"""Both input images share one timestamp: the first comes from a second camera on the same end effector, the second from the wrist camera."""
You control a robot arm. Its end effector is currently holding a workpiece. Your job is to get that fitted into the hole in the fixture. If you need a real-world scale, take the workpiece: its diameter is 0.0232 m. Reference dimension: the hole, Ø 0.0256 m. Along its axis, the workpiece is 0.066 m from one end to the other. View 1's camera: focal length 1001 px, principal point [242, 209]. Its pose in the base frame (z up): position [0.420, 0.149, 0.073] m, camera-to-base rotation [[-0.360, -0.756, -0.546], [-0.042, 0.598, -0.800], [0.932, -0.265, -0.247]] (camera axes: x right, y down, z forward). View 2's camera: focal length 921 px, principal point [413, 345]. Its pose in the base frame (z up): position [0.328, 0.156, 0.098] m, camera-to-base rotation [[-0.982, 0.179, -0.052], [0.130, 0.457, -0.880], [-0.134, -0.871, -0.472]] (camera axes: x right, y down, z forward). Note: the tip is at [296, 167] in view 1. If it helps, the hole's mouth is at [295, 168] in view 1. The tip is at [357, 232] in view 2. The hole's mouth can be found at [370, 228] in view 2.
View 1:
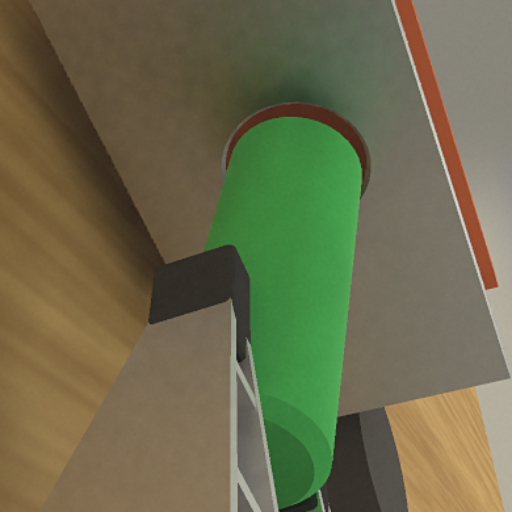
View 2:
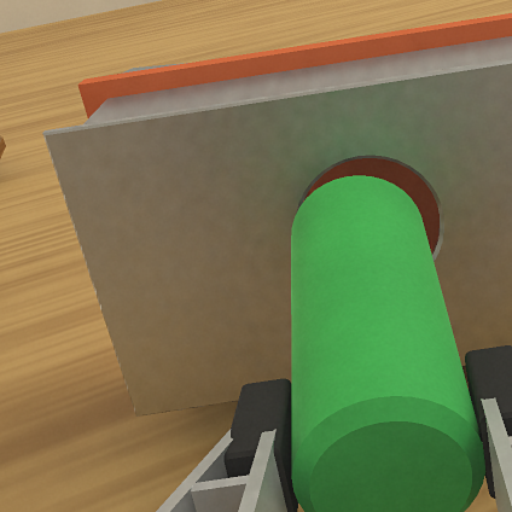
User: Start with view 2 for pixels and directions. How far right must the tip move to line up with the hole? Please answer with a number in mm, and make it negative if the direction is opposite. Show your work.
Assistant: Tip at [357, 232], hole at [370, 228]
Gap along the axis ≈ 3.5 mm
Pushed straight in, it lands at [357, 225]
Its miss has a component of 12.8 px left
Scale that way ≈ 5.57 px/mm
Offset = 12.8 / 5.57 = 2.3 mm
=> 2.3
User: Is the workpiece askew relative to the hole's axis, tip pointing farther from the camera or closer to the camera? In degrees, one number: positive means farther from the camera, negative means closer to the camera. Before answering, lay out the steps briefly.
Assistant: Tip at [357, 232]
50 mm back along its center line: [380, 404]
If it were straight, that would be at [365, 372]
The difference has a component of 34.6 px farther from the camera
At about 6.64 px/mm, that's 34.6 / 6.64 = 5.2 mm
Its tail end leans asin(5.2 / 50) = 6° that way, so its tip points closer to the camera
=> -6
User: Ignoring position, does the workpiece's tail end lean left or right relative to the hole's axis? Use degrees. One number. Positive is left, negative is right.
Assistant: -2
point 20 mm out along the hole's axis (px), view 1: [293, 232]
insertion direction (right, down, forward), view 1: [0.06, -0.55, 0.83]
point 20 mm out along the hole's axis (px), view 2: [374, 272]
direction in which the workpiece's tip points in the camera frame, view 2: [-0.11, -0.55, 0.83]
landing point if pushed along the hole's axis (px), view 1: [296, 157]
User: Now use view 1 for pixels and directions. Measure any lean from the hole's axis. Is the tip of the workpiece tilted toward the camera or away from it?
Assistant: toward
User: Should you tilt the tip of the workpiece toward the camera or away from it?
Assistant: away
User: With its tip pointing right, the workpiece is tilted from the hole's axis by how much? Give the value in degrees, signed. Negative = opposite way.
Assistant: 5
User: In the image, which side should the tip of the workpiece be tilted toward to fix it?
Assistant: Left
